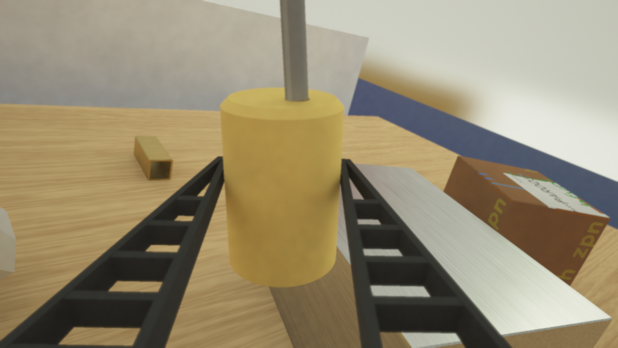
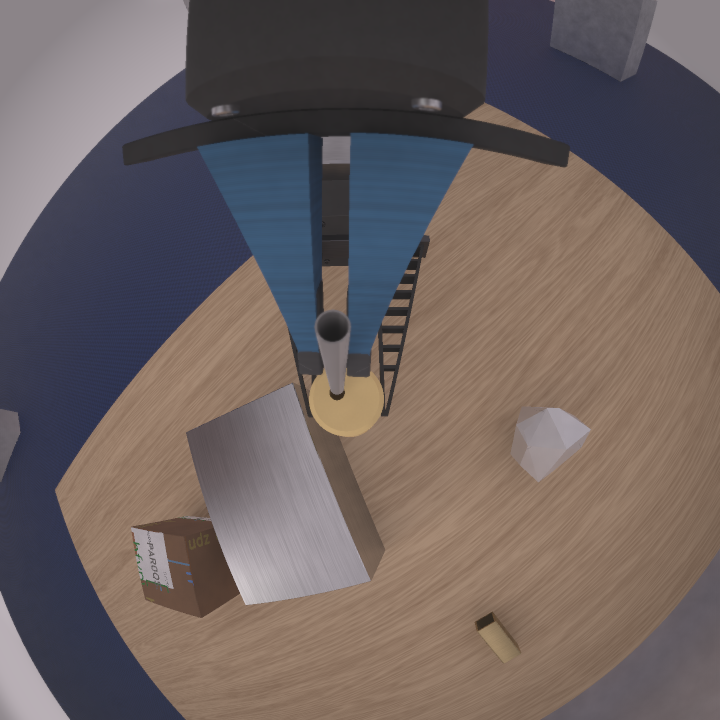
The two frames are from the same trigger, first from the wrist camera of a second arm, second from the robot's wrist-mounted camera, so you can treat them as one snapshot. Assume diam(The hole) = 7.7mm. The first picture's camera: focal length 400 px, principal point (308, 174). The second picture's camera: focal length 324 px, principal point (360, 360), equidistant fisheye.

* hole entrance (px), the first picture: (297, 98)
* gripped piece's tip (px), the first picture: (296, 99)
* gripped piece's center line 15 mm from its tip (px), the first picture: (294, 44)
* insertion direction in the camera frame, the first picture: [-0.02, 0.93, 0.37]
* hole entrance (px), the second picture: (337, 392)
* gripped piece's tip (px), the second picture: (337, 387)
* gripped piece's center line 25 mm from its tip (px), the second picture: (336, 380)
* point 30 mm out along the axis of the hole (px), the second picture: (331, 381)
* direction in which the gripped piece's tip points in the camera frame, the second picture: [-0.06, 0.20, 0.98]
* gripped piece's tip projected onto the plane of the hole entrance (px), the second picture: (337, 387)
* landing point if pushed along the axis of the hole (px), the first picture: (296, 100)

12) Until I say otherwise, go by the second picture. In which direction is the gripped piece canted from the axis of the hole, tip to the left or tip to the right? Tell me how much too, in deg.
3.5° left

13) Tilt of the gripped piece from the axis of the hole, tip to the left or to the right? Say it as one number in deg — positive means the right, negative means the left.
-3.5

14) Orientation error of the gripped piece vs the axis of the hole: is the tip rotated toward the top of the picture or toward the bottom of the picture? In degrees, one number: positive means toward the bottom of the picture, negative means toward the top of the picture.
-2.5

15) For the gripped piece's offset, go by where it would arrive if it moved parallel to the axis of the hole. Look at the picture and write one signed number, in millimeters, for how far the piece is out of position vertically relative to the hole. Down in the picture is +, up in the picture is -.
-2.4 mm

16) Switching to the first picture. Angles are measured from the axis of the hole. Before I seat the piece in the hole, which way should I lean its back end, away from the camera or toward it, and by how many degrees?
Toward the camera, by 2.6 degrees.

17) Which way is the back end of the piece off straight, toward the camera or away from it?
Away from the camera, by 2.6°.

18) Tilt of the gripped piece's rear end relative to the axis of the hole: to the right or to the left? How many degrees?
3.4° left

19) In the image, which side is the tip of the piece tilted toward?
Right
